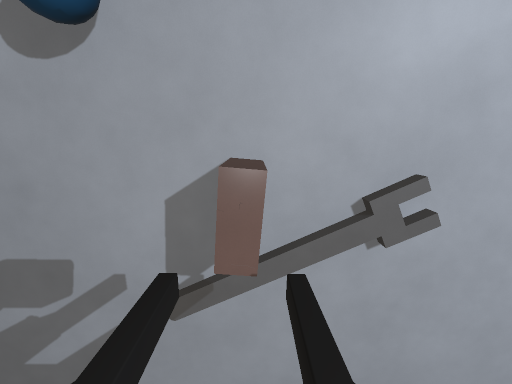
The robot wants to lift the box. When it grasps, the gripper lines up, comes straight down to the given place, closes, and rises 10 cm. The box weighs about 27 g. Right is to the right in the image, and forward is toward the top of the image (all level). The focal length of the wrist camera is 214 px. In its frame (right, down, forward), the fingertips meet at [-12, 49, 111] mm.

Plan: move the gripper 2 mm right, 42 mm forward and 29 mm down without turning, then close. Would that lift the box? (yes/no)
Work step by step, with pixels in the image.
Open fingertips: [192, 193] and [284, 195]
Their height above the table: 52 mm
Way in: clear.
The fingers overlap it by 9 mm from their tips.
Width at the pads: 26 mm
Once gripped, the pads press on it head-on.
Weight: about 27 g
Center of mass: [241, 208], 16 mm horizontally from the middle of where it's gripped
The pads can hold that.
Answer: yes

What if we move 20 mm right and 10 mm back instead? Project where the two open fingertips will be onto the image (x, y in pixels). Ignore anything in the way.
[217, 301] and [322, 301]

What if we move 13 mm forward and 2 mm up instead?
[175, 265] and [287, 266]

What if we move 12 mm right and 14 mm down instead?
[207, 269] and [303, 270]

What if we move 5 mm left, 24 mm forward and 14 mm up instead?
[152, 258] and [282, 259]
